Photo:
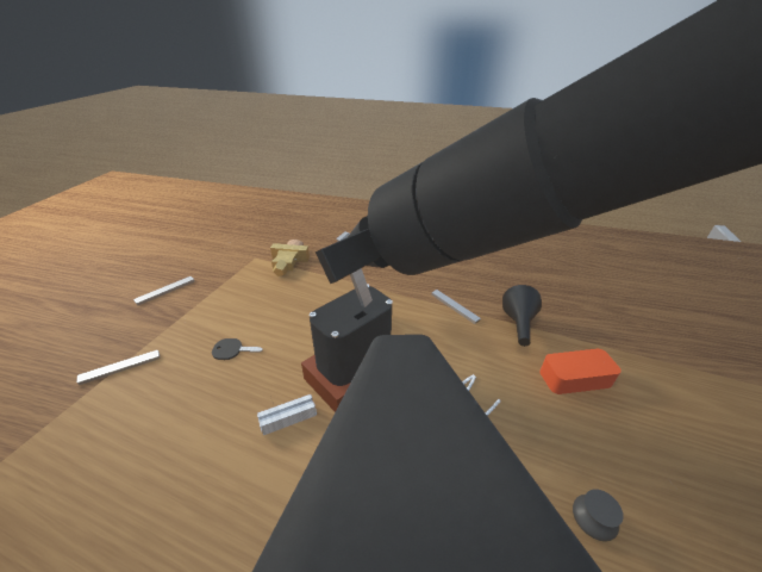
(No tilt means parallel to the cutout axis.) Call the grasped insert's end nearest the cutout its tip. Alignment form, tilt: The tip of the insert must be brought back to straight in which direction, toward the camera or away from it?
The tip must be brought back 6.0° toward the camera.
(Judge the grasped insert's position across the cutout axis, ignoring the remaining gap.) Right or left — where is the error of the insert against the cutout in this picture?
Right
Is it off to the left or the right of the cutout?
right
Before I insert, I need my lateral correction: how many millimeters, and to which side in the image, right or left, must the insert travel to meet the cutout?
5.6 mm, left
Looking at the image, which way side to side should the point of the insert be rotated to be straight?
Left
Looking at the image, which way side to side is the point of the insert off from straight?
Right
